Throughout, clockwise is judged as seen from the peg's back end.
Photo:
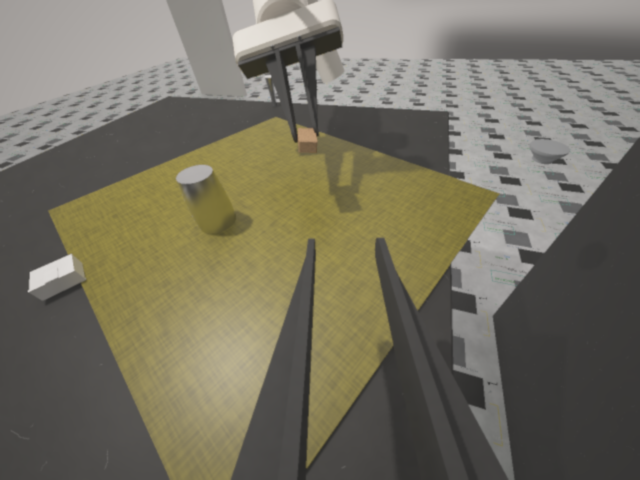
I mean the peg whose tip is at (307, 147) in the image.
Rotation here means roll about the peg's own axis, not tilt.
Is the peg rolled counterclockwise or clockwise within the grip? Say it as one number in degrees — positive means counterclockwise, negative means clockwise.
+19.3

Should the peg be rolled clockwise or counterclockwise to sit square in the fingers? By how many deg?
19.3° clockwise
